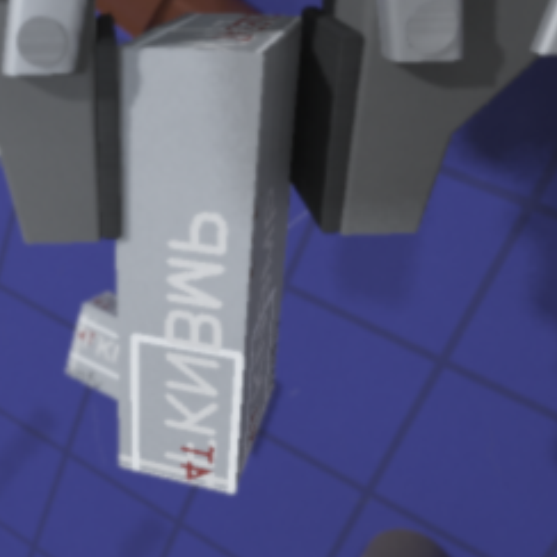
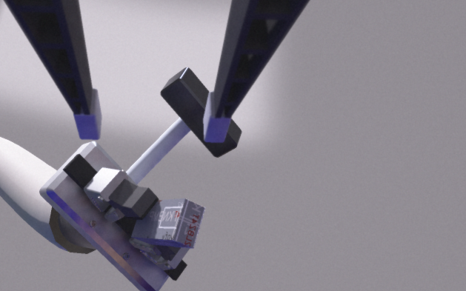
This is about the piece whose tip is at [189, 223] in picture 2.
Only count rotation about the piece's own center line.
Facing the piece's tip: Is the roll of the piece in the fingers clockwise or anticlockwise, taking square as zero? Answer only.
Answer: anticlockwise
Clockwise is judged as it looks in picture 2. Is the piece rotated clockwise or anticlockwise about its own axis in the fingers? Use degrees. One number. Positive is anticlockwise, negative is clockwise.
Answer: 22
